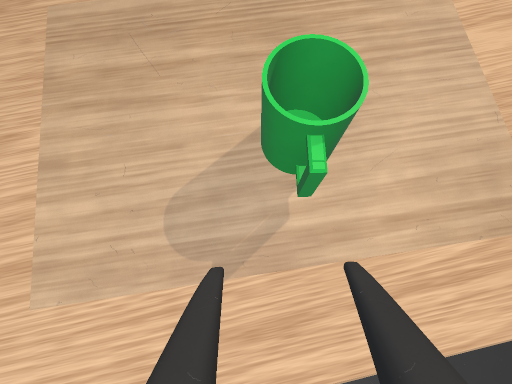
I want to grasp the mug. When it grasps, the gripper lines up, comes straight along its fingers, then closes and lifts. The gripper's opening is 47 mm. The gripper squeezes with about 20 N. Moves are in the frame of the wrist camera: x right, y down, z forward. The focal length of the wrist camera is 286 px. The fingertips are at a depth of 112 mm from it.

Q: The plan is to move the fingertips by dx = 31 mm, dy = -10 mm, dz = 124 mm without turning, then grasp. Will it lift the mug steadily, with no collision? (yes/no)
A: no
